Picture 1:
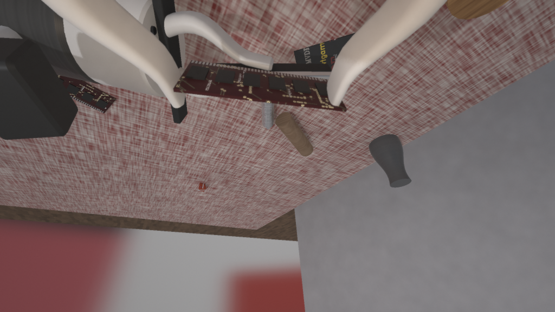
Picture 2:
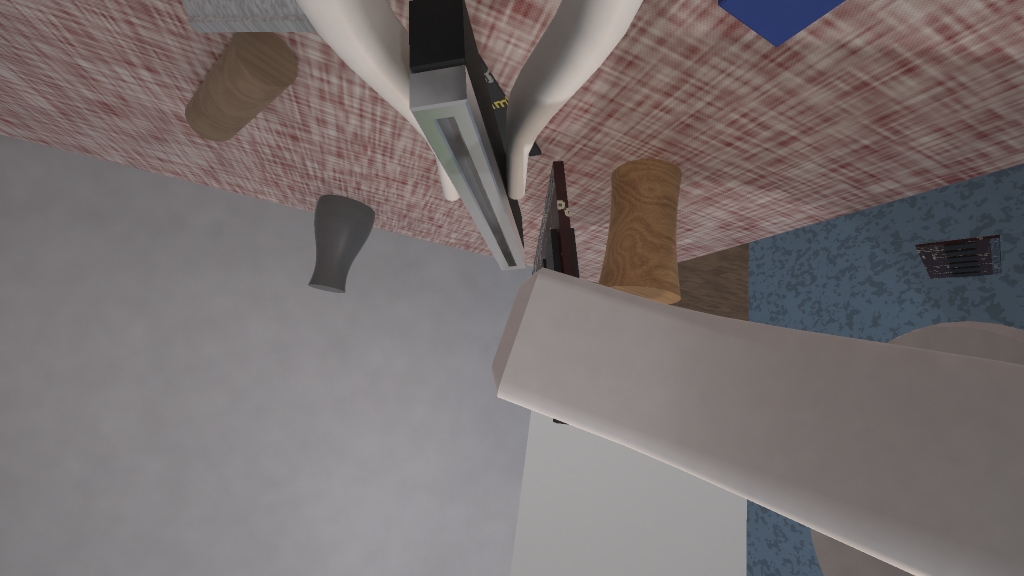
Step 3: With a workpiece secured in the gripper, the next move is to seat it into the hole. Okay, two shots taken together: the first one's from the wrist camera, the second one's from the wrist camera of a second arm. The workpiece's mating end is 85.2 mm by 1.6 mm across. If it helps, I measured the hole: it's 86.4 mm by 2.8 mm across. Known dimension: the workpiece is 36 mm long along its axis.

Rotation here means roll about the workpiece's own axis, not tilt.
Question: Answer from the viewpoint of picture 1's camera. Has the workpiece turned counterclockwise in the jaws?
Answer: no

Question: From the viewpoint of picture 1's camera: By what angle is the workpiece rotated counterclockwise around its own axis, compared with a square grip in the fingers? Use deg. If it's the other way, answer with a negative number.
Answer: -7.9

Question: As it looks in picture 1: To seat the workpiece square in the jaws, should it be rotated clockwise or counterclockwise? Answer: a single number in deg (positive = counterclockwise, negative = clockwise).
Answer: 7.9

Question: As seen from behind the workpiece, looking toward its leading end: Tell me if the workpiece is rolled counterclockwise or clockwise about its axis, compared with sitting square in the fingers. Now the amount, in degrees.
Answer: clockwise, 7.9°
